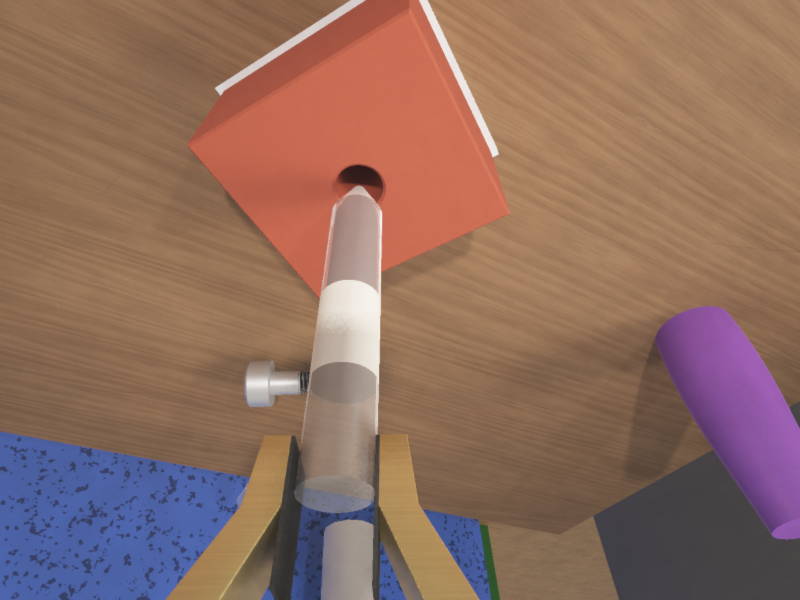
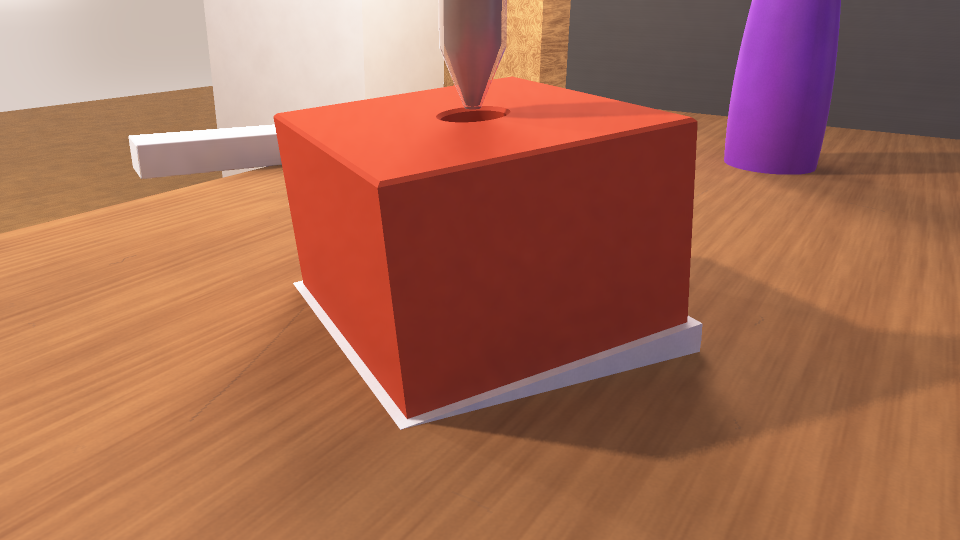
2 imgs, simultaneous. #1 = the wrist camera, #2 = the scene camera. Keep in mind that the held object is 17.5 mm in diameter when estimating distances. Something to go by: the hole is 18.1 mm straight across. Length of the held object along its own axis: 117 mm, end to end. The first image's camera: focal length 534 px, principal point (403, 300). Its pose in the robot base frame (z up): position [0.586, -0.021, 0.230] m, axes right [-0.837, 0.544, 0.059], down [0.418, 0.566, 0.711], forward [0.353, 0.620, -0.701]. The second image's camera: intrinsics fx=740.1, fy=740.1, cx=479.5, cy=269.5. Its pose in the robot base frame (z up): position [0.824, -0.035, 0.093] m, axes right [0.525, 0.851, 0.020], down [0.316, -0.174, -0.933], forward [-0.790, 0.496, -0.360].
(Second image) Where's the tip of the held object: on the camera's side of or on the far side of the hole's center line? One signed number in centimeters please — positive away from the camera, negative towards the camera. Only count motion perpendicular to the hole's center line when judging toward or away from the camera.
0.00

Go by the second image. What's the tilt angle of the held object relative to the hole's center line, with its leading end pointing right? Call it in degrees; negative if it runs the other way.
-4

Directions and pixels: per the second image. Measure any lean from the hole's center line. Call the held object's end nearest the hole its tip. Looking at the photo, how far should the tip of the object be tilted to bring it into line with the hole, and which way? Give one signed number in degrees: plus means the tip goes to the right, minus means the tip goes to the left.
4°
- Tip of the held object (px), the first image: (358, 190)
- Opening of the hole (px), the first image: (359, 188)
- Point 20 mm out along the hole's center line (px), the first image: (356, 217)
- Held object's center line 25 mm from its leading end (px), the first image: (355, 231)
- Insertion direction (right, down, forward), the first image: [-0.01, -0.65, 0.76]
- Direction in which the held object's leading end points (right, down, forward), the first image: [-0.02, -0.70, 0.71]
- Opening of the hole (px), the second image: (473, 113)
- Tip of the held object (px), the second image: (472, 107)
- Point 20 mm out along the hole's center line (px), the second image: (467, 36)
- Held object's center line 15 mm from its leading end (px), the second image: (472, 50)
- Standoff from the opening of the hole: 0.16 cm
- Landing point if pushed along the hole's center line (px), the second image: (473, 113)
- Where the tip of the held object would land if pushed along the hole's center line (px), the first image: (359, 188)

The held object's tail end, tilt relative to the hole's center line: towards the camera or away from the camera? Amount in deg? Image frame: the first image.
4 degrees away

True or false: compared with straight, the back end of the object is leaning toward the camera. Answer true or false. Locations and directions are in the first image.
false
